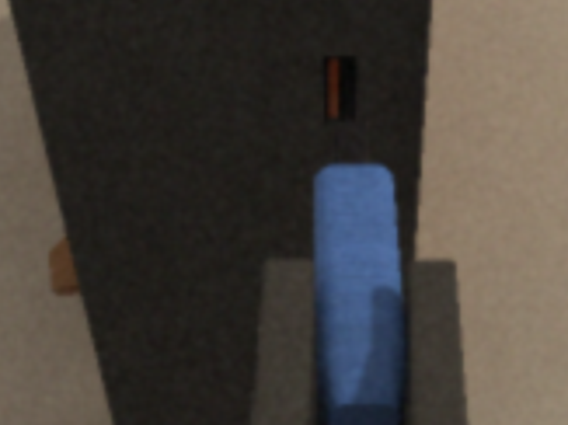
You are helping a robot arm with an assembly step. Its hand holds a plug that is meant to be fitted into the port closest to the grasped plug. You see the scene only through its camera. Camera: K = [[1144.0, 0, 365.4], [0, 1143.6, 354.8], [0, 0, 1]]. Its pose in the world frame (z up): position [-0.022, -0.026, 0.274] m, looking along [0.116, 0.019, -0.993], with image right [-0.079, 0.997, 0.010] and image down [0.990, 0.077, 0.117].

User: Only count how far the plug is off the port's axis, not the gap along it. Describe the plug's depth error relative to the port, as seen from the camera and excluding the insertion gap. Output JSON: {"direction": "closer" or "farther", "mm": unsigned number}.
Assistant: {"direction": "farther", "mm": 3.2}
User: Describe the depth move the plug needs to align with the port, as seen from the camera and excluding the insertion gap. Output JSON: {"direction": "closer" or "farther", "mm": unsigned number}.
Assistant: {"direction": "closer", "mm": 3.2}
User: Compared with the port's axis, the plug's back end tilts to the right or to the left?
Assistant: Right
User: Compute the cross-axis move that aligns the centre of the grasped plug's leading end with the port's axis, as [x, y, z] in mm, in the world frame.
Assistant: [-2.2, -1.9, 2.1]
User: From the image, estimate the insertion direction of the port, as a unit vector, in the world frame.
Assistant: [-0.67, -0.05, -0.74]
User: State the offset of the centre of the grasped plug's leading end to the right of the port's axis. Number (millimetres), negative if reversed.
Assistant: 1.8
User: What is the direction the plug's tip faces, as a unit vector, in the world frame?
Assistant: [-0.67, -0.08, -0.74]
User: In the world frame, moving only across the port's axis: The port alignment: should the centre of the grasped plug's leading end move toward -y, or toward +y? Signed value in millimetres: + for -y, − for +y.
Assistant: 1.9
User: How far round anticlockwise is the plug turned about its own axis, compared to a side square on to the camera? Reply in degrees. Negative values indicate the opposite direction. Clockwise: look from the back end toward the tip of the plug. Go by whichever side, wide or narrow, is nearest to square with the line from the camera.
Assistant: -1.4
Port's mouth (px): (340, 93)
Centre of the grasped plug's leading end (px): (351, 154)
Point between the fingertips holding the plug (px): (360, 327)
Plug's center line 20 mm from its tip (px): (355, 254)
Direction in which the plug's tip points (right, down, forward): [-0.04, -0.75, 0.65]
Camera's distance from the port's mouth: 16.8 cm
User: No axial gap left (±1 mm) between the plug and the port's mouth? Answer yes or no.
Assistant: No
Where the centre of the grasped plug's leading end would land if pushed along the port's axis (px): (351, 111)
